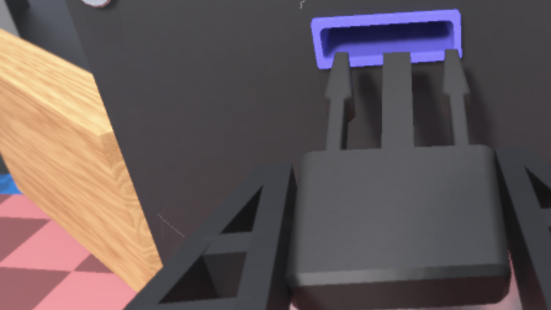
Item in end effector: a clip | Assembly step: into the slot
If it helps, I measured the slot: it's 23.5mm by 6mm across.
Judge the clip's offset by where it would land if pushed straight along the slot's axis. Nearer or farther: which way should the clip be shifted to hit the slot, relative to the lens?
Nearer

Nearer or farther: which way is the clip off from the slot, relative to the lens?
Farther

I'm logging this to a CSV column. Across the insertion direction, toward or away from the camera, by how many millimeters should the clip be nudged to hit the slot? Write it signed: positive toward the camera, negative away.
2

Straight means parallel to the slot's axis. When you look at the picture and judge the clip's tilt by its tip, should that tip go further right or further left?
The tip should go further left.

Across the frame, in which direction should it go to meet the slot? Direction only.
left

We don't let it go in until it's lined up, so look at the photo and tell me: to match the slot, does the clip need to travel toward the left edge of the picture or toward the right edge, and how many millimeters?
Toward the left edge, 1 mm

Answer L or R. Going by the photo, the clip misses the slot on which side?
R

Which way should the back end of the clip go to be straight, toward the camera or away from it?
Toward the camera, by 16°.
